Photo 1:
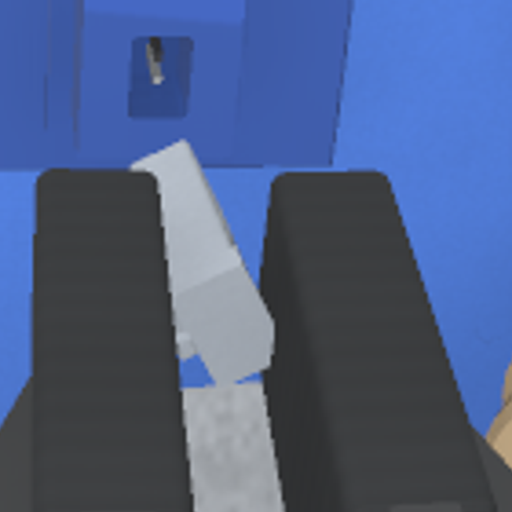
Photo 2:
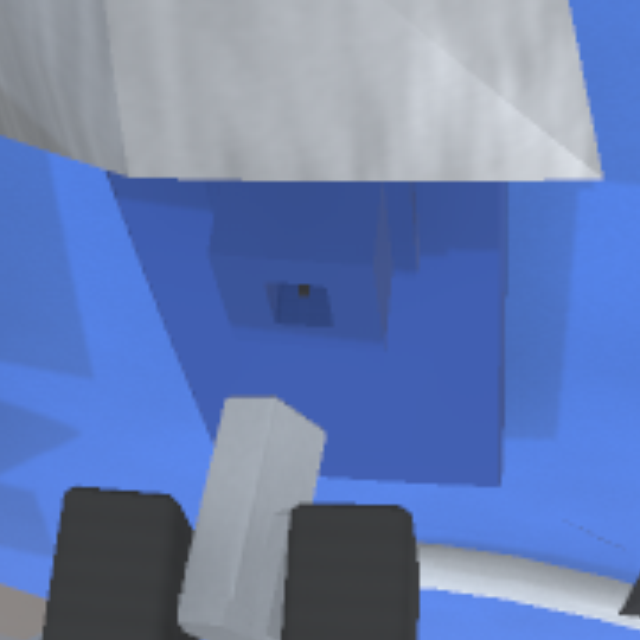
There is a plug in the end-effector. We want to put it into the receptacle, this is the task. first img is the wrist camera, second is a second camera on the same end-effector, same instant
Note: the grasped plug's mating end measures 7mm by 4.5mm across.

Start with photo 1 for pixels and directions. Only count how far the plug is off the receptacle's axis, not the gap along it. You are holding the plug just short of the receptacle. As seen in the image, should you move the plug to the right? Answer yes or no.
Yes
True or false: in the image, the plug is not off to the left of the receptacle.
False
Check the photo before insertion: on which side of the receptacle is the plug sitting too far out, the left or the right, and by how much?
The left, 0.6 mm
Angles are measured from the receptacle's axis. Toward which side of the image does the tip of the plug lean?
Left
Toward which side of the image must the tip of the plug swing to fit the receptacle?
Right
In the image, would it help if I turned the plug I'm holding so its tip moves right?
Yes
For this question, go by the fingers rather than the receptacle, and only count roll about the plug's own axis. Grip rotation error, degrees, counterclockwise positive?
+27°
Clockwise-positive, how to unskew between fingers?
+27°
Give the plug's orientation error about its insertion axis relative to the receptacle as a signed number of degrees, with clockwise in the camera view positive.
-27°
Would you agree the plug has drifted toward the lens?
No
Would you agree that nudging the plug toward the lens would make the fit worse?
No
